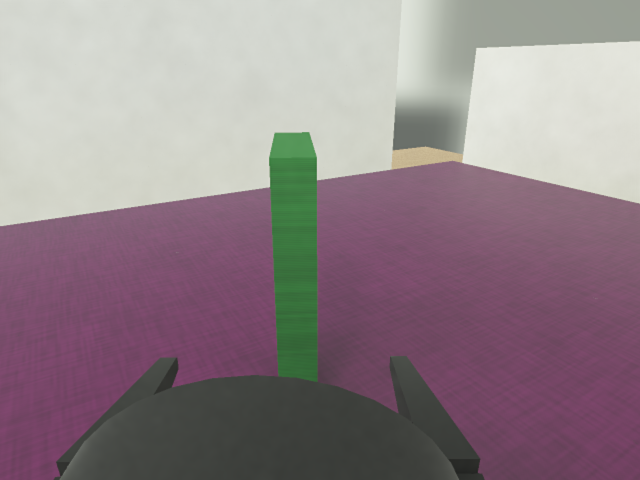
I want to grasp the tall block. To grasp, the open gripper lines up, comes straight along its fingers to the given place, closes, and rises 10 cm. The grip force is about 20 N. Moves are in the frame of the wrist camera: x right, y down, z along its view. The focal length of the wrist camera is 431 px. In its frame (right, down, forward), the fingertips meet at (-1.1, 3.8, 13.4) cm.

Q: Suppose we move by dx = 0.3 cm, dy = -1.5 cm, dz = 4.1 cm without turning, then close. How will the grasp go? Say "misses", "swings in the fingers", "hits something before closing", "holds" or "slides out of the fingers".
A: holds
